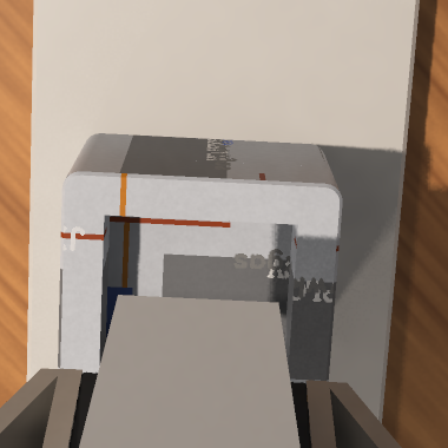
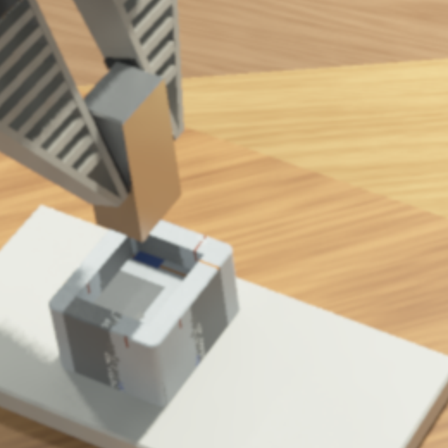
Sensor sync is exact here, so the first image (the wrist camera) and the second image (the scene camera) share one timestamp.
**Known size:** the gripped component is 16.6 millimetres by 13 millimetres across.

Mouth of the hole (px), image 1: [197, 297]
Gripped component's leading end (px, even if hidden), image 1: [195, 354]
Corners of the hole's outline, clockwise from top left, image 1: [104, 215], [298, 224], [287, 377], [99, 369]
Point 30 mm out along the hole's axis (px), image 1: [191, 409]
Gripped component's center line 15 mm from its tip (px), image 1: [191, 424]
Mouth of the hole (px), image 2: [141, 275]
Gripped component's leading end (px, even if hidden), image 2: [139, 211]
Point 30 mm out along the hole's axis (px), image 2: [125, 189]
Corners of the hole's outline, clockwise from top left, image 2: [133, 227], [204, 254], [148, 324], [75, 296]
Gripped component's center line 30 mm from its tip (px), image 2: [124, 120]
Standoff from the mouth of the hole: 24.0 mm
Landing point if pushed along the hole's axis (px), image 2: [151, 279]
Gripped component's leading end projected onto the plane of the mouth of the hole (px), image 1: [199, 275]
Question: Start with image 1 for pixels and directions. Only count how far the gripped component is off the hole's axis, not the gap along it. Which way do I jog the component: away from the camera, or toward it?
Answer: away
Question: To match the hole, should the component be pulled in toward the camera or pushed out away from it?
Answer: Pushed out
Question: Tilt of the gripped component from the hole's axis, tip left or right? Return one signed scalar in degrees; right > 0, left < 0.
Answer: 0
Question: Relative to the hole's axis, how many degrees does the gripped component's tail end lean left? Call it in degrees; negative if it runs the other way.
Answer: 0
